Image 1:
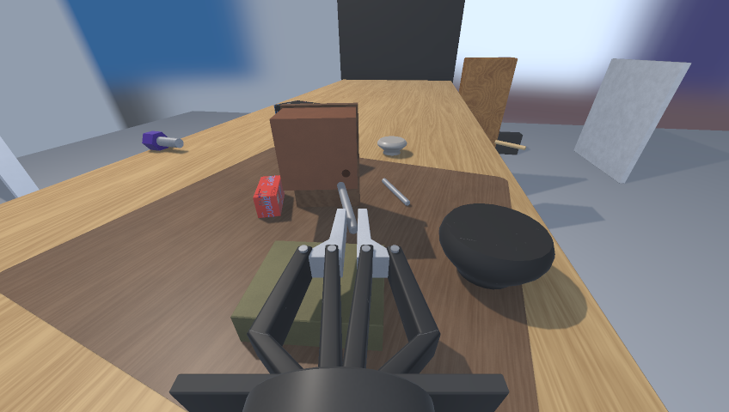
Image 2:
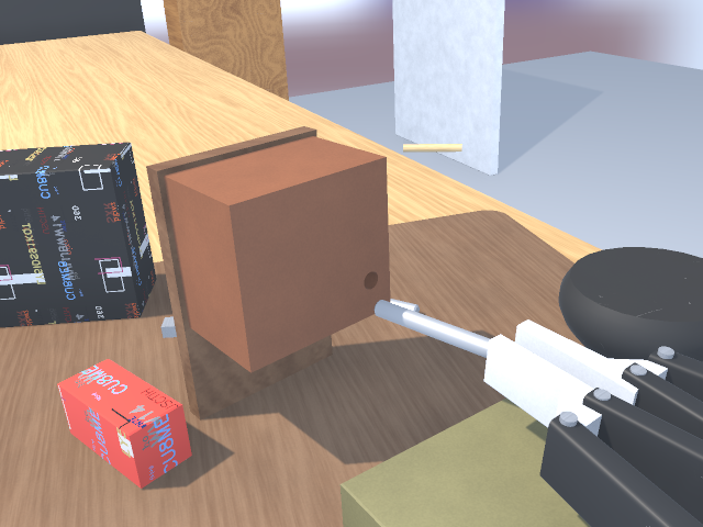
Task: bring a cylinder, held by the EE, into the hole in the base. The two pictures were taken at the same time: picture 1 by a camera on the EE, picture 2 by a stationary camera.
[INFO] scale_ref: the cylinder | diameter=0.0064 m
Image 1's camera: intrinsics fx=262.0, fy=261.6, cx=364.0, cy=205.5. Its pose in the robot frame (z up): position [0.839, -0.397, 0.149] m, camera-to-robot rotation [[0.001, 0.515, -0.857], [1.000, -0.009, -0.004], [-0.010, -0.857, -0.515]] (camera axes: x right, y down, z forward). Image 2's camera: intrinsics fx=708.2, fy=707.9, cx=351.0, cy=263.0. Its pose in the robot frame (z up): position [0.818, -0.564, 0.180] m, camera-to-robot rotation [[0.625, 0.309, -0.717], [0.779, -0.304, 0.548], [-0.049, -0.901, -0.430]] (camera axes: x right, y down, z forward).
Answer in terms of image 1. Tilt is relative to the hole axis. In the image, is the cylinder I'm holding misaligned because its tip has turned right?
No
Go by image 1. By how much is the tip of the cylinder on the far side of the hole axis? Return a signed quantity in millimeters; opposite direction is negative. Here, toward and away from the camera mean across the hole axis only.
7
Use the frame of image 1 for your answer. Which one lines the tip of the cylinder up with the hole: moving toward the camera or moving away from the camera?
Toward
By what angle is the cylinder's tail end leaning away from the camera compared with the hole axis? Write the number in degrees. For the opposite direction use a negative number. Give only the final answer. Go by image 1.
0
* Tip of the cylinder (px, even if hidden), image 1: x=340, y=184
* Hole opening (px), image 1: x=346, y=173
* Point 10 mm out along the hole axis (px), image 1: x=345, y=178
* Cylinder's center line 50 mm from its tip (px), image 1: x=350, y=218
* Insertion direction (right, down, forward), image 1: [-0.03, -0.51, 0.86]
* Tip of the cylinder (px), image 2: x=378, y=307
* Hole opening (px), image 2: x=371, y=280
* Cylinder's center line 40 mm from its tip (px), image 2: x=472, y=342
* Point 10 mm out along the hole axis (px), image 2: x=389, y=289
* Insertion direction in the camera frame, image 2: [-0.65, -0.30, 0.70]
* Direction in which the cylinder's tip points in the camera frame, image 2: [-0.77, -0.26, 0.58]
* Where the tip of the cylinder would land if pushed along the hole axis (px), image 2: x=362, y=299
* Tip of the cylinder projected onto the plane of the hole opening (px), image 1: x=341, y=180
